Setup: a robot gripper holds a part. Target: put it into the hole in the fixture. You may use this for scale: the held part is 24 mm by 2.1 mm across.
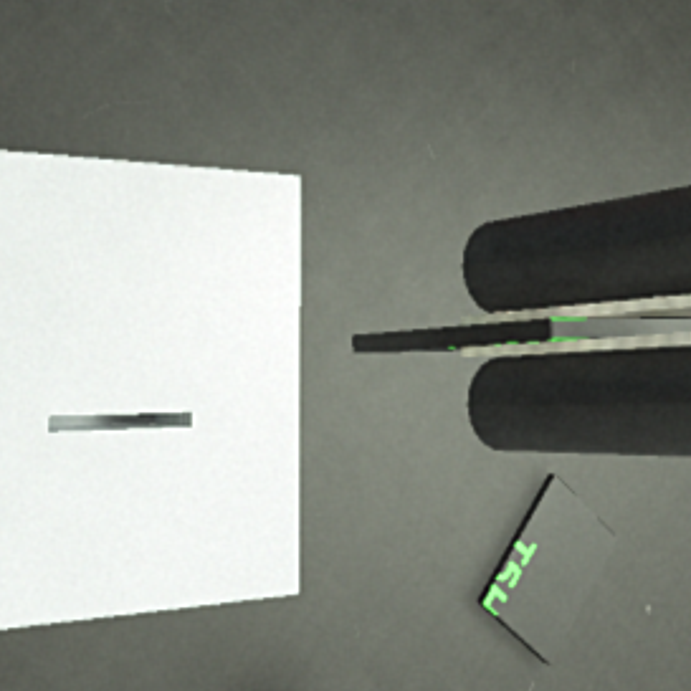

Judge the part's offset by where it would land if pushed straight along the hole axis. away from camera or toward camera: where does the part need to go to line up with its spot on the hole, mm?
toward camera, 10 mm
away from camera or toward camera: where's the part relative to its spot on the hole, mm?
away from camera, 10 mm
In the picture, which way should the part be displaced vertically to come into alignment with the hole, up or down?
Down
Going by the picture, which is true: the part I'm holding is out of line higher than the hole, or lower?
higher
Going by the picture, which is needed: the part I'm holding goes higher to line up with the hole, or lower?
lower
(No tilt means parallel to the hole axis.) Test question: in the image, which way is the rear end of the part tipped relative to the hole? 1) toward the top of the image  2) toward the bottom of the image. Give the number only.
1
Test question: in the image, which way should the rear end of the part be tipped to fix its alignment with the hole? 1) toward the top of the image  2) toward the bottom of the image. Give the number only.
2
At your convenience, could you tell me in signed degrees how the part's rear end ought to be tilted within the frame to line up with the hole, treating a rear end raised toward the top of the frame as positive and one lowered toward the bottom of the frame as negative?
-2.4°
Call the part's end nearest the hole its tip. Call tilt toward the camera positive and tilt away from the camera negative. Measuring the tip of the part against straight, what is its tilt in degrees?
-2.0°
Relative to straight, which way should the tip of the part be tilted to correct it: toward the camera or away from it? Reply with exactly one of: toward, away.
toward
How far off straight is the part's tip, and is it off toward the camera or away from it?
2.0°, away from the camera
